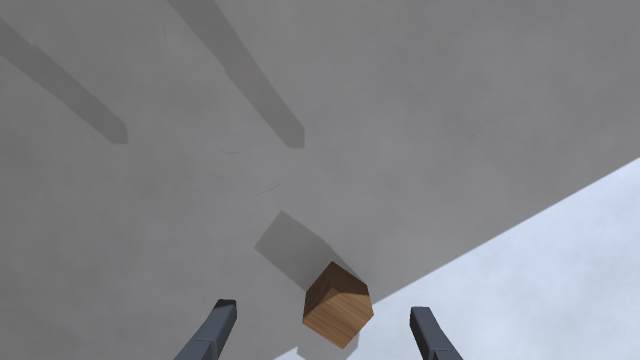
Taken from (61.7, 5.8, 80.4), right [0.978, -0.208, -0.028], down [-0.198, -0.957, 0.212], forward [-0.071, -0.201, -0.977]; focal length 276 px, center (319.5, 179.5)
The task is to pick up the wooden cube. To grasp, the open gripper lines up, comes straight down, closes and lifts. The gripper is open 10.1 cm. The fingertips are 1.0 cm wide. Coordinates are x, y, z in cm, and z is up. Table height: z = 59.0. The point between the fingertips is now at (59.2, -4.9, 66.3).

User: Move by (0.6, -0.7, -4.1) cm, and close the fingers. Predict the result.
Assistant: It slips out as the fingers close.
